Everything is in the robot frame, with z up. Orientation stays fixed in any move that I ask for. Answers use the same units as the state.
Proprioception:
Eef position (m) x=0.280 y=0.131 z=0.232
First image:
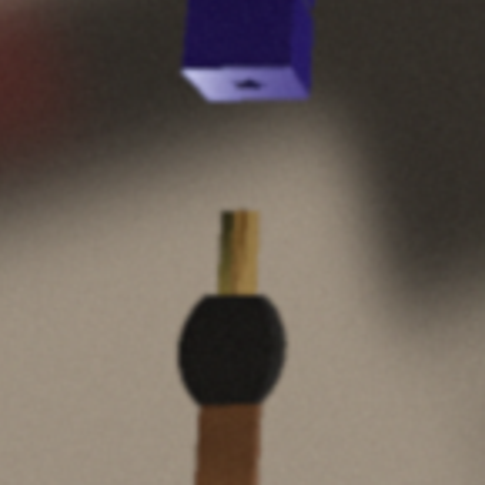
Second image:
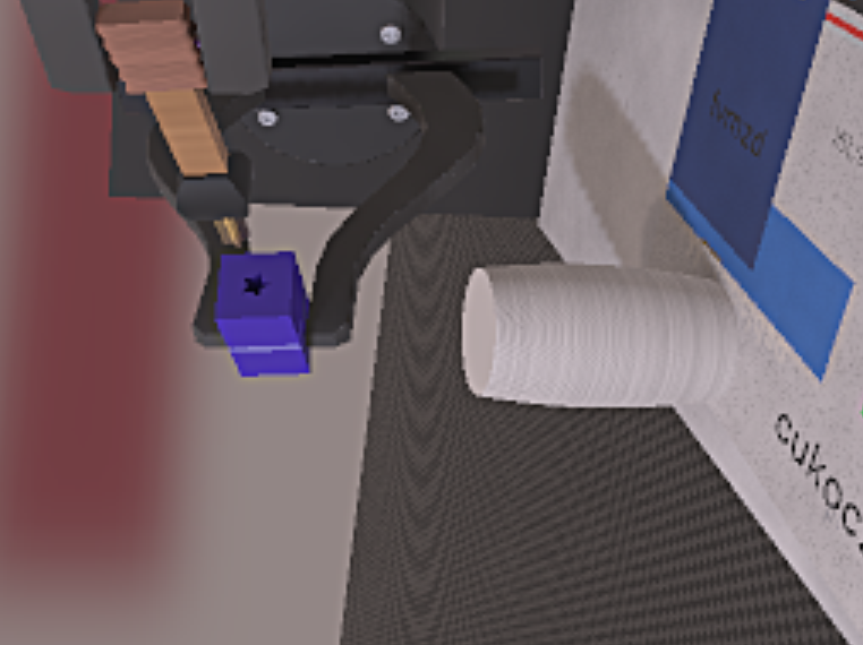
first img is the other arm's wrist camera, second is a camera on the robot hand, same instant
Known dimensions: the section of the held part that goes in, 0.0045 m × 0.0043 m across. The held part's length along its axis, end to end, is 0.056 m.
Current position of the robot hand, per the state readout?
x=0.280 y=0.131 z=0.232
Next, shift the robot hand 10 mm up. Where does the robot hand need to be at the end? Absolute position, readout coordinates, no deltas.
x=0.280 y=0.131 z=0.242
